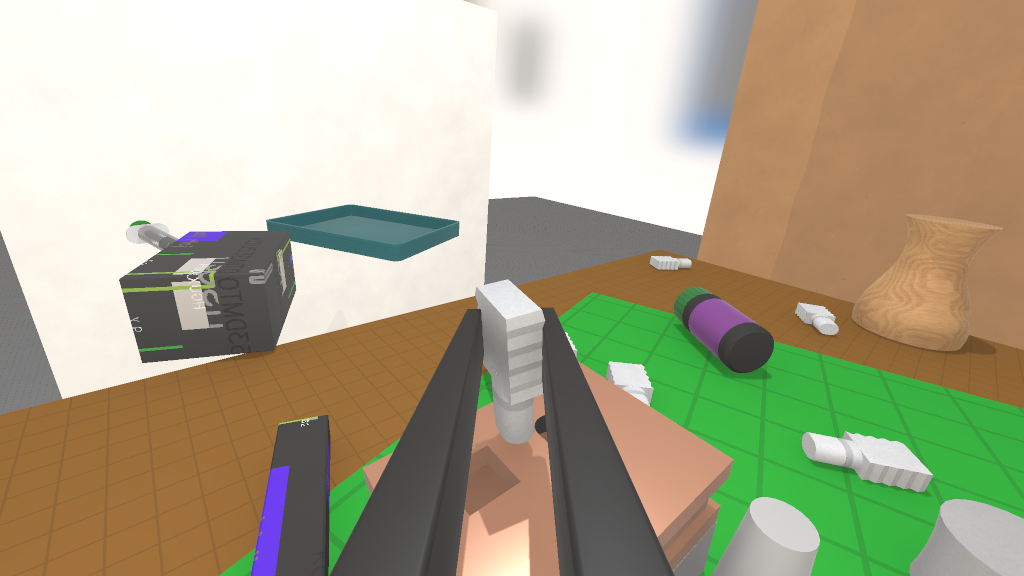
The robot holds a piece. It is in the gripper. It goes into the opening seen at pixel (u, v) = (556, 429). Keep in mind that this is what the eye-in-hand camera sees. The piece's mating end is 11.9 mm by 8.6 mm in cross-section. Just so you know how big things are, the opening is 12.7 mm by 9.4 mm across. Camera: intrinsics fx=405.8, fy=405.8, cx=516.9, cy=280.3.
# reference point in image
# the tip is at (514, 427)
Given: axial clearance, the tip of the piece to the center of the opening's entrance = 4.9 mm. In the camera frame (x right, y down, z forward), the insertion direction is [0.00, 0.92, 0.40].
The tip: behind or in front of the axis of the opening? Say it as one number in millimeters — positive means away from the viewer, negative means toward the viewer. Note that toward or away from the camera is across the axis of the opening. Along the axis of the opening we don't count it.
-5

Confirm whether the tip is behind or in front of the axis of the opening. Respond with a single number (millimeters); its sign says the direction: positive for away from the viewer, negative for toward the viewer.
-5
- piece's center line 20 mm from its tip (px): (510, 363)

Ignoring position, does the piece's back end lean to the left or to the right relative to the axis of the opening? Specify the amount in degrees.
left, 2°

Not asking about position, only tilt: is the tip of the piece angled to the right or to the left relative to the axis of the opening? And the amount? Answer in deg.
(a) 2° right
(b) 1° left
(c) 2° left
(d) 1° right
a

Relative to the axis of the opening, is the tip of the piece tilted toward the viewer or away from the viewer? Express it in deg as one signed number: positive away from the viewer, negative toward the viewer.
2

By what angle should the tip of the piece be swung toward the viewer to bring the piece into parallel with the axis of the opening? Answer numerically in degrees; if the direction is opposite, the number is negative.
2

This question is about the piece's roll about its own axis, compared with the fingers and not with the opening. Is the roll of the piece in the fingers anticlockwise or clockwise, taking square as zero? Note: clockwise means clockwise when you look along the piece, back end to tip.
anticlockwise
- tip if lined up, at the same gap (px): (556, 415)
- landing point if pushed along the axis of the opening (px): (514, 441)
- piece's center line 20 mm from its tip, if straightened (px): (514, 361)

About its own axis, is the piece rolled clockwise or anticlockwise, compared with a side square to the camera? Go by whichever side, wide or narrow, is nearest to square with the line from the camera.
anticlockwise

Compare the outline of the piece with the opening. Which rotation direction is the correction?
Counterclockwise

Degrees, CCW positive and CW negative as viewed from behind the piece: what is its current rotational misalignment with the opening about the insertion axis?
-13°

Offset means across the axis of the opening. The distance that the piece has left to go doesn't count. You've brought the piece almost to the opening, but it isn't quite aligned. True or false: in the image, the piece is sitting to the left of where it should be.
True

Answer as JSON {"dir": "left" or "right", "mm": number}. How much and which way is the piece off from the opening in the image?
{"dir": "left", "mm": 11}
